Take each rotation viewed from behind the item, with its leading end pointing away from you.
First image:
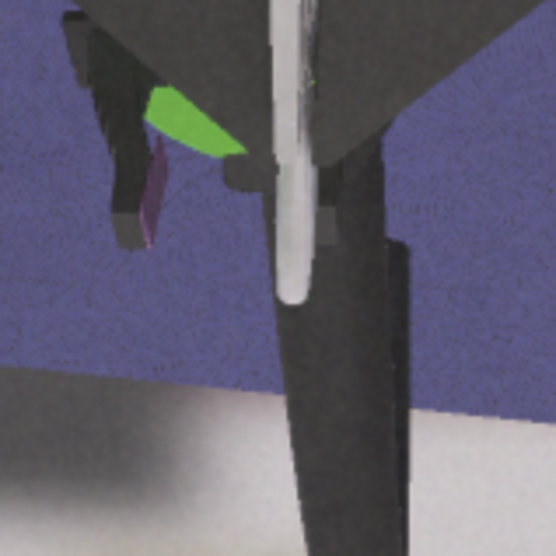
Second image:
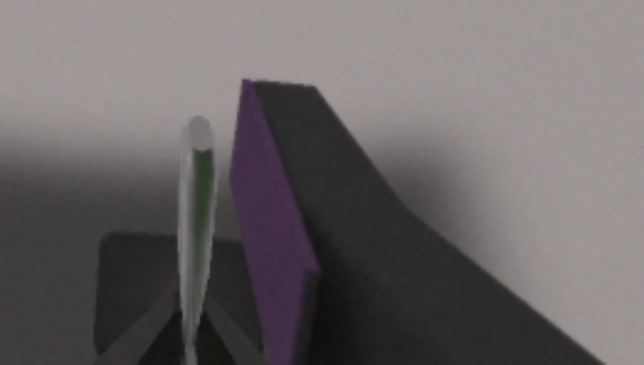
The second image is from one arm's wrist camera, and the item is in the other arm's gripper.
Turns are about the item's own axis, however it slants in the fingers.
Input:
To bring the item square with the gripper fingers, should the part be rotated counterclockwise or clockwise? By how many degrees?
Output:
counterclockwise, 6.5°
